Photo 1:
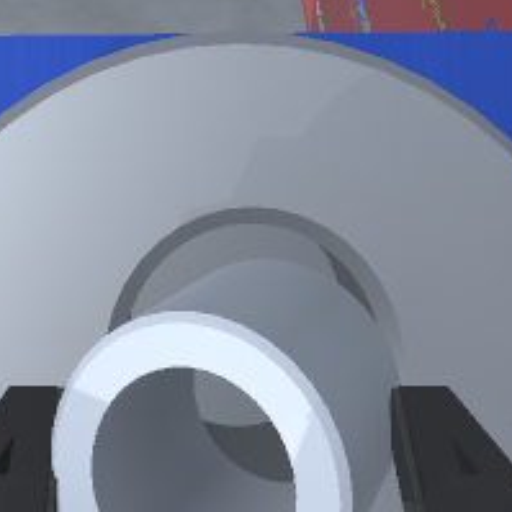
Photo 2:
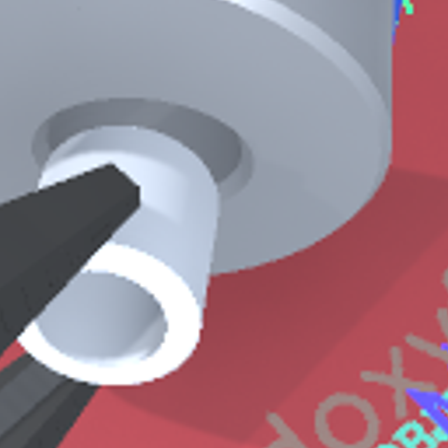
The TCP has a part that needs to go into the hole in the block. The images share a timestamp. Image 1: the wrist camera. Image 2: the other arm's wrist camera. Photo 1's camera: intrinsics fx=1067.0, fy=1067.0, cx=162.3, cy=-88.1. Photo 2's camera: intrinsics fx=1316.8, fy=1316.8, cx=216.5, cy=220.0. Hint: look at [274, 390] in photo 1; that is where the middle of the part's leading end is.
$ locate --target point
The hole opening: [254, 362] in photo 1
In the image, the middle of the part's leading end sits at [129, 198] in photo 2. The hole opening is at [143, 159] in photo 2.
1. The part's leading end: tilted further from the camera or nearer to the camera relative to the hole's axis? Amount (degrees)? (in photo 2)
21° further
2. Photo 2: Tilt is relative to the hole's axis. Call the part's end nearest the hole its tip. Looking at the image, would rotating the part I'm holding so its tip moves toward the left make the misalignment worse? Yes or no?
No
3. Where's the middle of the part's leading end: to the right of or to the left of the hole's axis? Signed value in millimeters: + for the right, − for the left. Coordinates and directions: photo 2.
-1.3
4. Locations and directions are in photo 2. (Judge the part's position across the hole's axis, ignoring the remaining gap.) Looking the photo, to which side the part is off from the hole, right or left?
Left
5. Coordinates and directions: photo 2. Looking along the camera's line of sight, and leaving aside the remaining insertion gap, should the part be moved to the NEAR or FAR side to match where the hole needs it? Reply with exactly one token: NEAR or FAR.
NEAR
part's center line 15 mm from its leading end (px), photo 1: [225, 443]
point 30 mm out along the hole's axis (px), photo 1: [288, 457]
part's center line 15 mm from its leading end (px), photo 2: [111, 273]
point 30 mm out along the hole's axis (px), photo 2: [121, 365]
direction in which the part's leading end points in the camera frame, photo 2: [0.10, -0.64, 0.76]
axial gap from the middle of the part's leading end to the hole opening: 5.3 mm
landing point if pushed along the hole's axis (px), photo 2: [133, 164]
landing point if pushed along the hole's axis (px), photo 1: [269, 376]
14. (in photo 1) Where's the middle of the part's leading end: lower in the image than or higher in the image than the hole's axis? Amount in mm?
1.4 mm lower
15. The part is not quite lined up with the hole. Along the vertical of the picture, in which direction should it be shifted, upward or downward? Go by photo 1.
Upward
